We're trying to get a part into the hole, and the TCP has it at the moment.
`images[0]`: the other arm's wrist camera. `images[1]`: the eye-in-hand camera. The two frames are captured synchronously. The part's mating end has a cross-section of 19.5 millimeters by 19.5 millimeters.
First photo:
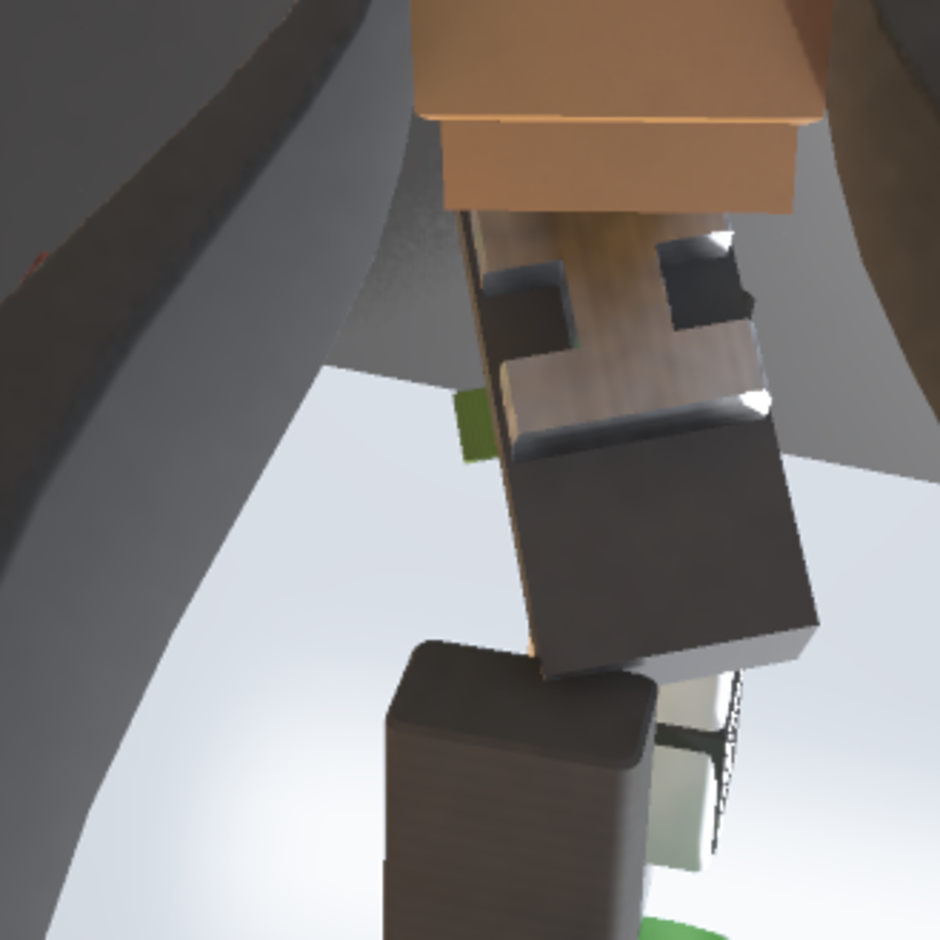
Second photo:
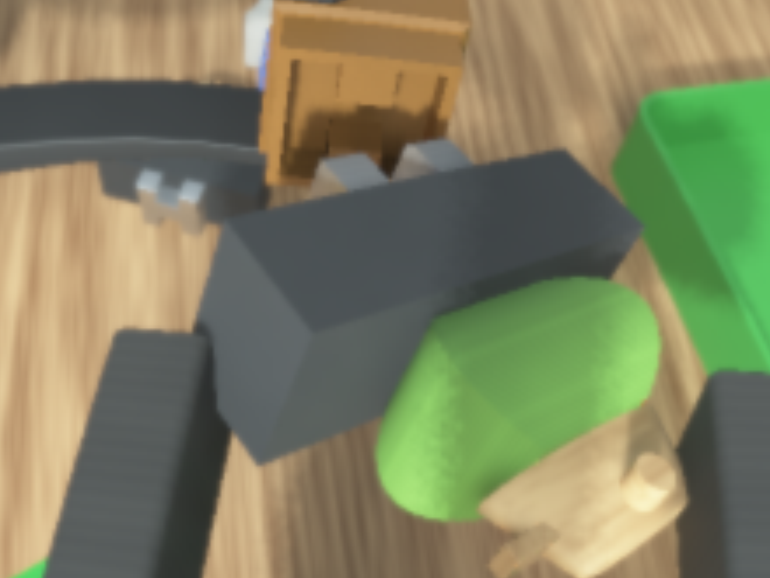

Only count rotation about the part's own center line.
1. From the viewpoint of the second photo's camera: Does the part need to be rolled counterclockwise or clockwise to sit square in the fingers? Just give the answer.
Counterclockwise

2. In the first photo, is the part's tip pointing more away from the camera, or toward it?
Toward
